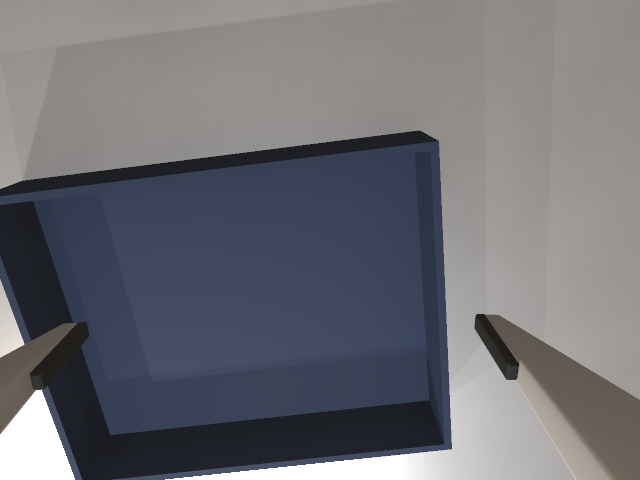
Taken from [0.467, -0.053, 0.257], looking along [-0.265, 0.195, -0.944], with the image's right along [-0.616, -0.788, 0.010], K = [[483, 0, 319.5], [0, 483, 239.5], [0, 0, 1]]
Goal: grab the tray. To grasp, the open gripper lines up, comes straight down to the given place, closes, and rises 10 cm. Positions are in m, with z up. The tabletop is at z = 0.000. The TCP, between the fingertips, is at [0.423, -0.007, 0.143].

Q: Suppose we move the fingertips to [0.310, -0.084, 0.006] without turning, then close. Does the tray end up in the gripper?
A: No
